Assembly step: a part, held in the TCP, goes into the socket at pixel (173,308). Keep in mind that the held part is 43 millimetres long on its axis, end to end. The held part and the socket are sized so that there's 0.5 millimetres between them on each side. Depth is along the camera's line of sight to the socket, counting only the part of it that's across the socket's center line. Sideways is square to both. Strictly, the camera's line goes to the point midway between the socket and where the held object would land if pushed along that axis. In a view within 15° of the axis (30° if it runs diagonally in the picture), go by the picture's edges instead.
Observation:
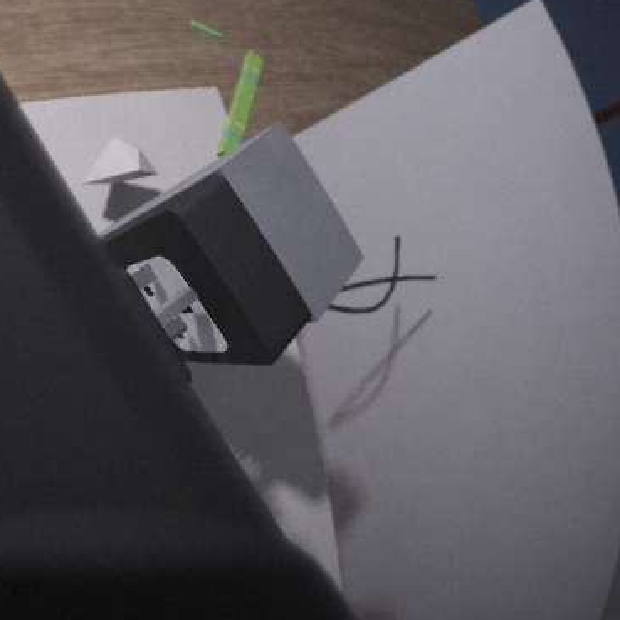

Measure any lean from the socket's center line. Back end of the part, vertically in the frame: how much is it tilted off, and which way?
4.2°, up
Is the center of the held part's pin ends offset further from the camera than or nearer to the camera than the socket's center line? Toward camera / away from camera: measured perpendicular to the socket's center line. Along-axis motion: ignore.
Nearer
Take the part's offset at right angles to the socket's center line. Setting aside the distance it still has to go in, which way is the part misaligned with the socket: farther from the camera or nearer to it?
Nearer
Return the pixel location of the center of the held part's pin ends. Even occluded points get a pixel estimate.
(179, 294)
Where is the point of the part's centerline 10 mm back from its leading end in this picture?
(158, 311)
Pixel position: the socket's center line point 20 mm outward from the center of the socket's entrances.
(136, 341)
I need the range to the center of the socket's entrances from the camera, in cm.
17.8 cm
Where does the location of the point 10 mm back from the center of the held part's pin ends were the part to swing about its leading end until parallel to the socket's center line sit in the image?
(159, 312)
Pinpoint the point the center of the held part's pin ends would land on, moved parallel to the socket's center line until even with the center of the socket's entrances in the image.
(185, 289)
